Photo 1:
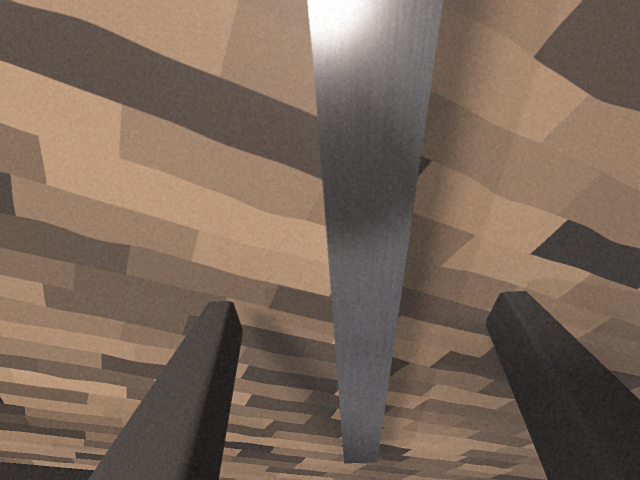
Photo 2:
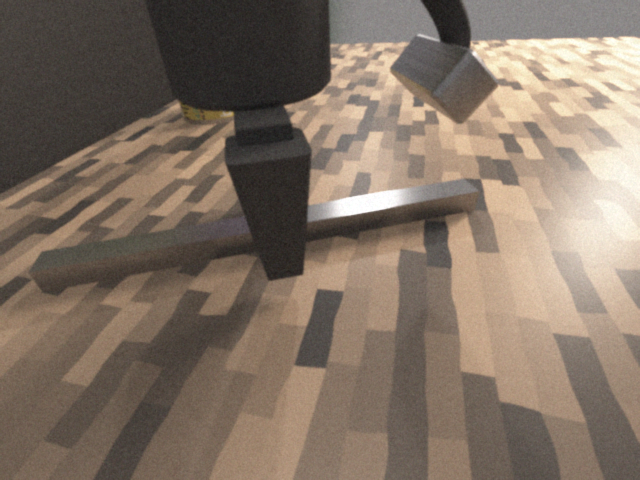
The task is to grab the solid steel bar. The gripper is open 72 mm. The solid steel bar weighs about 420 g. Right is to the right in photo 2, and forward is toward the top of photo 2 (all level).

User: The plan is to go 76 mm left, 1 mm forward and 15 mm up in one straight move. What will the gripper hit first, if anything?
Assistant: Nothing
